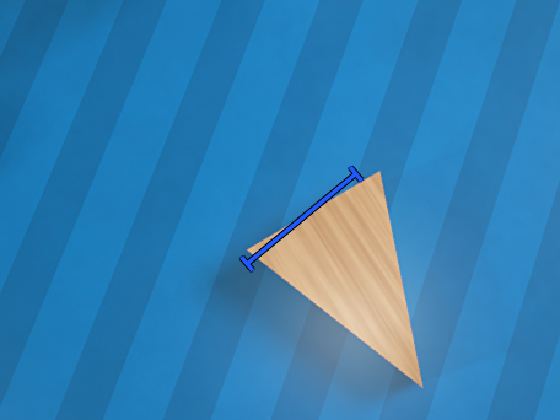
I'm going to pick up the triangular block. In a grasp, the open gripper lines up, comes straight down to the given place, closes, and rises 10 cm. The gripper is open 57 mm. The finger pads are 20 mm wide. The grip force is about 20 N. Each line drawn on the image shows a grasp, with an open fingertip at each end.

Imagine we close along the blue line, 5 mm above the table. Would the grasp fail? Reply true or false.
true
